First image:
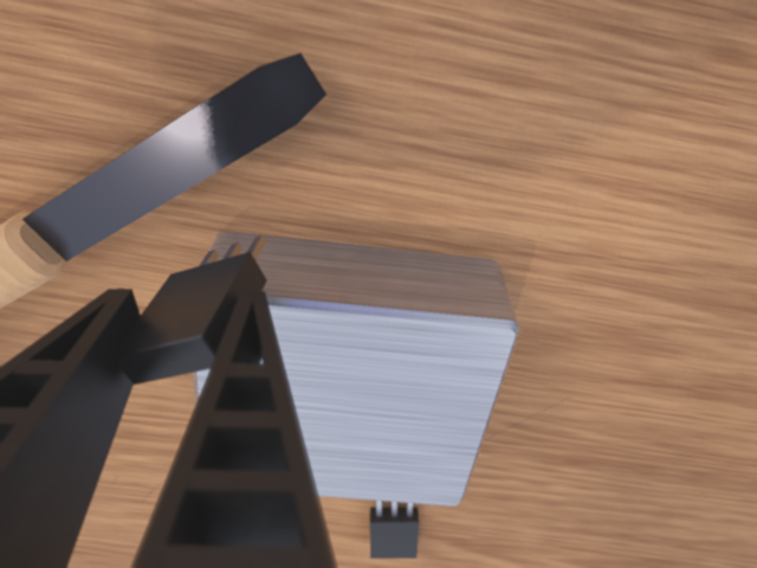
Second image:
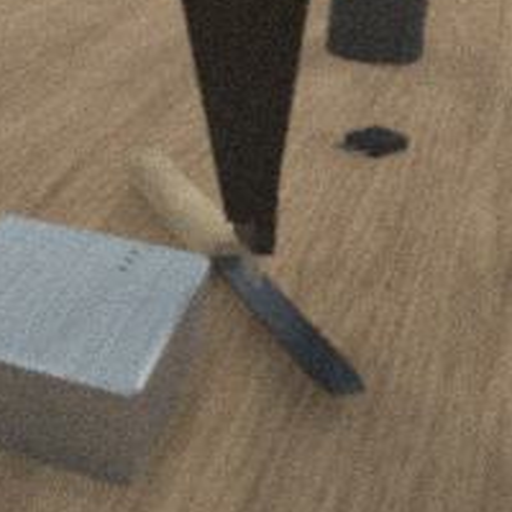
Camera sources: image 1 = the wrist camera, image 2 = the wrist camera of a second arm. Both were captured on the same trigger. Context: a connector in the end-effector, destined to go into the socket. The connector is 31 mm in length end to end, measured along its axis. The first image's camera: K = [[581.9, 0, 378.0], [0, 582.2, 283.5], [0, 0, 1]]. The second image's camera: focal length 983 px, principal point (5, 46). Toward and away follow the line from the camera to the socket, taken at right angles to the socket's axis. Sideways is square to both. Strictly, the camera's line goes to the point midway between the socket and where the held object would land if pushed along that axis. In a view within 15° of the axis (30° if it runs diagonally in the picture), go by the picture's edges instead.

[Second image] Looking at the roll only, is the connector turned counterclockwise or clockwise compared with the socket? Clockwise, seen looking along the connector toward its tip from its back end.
Counterclockwise
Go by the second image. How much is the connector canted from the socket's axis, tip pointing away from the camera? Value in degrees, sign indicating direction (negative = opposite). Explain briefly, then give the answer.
If it were straight, the connector would be seen about 62° from end-on
It's seen about 70° from end-on
Its back end leans 70 - 62 = 8° farther from the camera, so its tip points closer to the camera
So: -8
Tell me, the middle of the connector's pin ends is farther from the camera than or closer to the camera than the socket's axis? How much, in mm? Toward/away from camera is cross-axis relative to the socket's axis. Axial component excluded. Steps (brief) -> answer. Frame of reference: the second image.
The second image: tip at (250, 279), socket at (128, 258)
The first image: tip at (237, 246), socket at (246, 373)
Let g be the gap along the axis, d the offset away from the second image's camera, and s the offset to the right in the second image
s ≈ 32.3 mm
In the second image it looks -2.9 mm out along the axis: 0.89 g + 0.46 d - 0.03 s = -2.9
In the first image it looks -7.7 mm across the axis (right is positive): -0.91 d - 0.41 s = -7.7
Solving: g = 1.0 mm, d = -6.1 mm
So: 6.1 mm closer
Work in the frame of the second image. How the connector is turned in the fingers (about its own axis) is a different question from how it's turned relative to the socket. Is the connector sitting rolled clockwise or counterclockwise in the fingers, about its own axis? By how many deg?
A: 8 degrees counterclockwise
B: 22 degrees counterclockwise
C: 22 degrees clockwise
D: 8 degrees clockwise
B
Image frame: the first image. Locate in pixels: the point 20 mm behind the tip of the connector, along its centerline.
(195, 314)
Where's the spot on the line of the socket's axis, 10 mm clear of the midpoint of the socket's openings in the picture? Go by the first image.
(237, 407)
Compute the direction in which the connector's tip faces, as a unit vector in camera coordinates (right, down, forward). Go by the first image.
[0.13, -0.59, 0.80]
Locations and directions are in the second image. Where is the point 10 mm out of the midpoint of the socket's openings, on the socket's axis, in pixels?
(129, 225)
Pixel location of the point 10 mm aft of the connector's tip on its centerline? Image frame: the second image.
(253, 242)
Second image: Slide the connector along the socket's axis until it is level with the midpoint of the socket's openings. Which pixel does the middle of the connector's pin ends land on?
(250, 282)
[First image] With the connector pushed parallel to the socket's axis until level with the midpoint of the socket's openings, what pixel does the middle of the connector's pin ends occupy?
(238, 244)
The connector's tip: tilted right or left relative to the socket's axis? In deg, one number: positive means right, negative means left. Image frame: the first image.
7
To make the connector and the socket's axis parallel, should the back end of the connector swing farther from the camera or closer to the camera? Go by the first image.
Closer
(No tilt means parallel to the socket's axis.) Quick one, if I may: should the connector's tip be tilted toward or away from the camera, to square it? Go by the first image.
Away
